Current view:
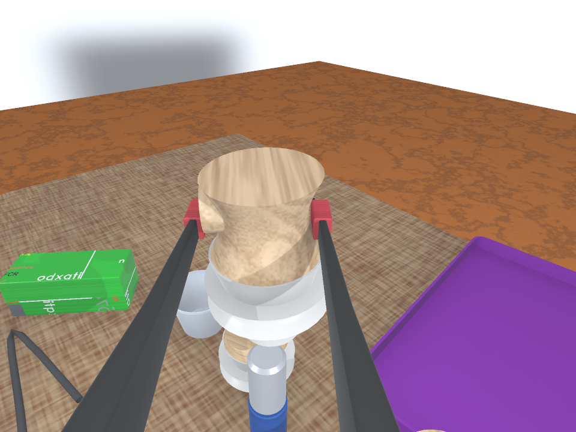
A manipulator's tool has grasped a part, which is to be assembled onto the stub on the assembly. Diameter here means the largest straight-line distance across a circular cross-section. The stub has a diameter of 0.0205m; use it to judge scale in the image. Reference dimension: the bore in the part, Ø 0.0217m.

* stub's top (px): (266, 355)
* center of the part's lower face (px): (271, 322)
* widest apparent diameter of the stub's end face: 32 px
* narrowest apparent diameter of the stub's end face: 26 px
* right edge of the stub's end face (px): (282, 354)
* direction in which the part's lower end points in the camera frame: [0.03, 0.83, 0.56]
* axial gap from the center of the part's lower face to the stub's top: 23.3 mm
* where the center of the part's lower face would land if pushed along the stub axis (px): (272, 354)
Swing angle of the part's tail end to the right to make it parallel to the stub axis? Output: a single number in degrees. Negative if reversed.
2.2
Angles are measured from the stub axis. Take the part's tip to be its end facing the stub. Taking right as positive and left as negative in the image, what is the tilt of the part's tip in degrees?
2.2°
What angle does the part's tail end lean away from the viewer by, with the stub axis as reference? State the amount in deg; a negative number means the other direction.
-1.8
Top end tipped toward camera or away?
toward
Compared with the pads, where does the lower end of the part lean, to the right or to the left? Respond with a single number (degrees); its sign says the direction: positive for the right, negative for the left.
2.1
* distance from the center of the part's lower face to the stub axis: 2.9 mm
